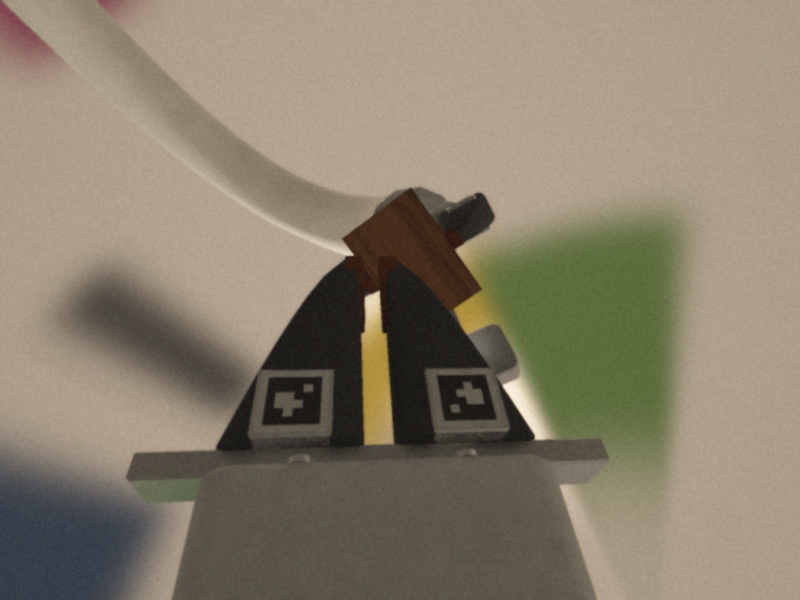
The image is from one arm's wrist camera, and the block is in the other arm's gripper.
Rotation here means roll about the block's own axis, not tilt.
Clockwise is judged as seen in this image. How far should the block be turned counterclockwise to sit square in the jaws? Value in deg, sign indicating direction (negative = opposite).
-6.6
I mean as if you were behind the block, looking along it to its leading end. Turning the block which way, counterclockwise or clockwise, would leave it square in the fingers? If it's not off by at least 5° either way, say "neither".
counterclockwise
